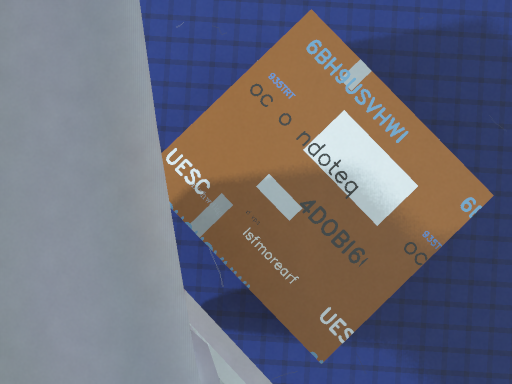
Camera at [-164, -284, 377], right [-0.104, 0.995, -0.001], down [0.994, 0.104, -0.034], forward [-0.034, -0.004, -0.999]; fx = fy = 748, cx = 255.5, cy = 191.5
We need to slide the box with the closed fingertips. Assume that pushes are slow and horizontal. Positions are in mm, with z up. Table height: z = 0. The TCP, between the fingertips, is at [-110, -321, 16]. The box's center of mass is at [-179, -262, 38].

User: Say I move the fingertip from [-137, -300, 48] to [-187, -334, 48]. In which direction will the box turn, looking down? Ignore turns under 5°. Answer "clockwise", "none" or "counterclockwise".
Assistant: clockwise
